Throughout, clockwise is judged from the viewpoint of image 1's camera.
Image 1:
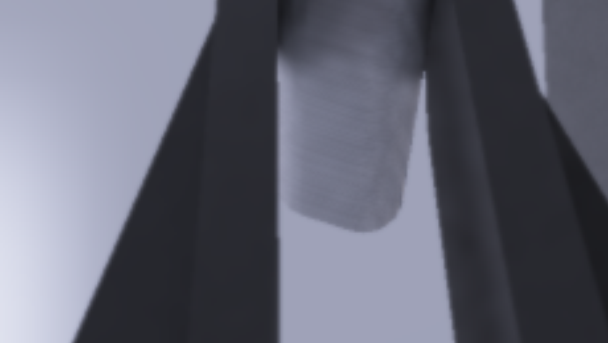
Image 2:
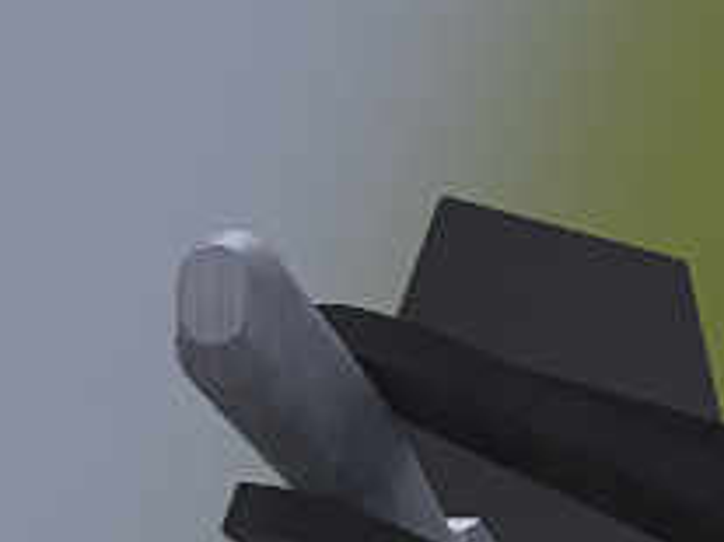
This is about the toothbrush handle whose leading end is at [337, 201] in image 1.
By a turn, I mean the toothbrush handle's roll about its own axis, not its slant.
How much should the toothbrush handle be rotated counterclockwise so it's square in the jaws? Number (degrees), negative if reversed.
18
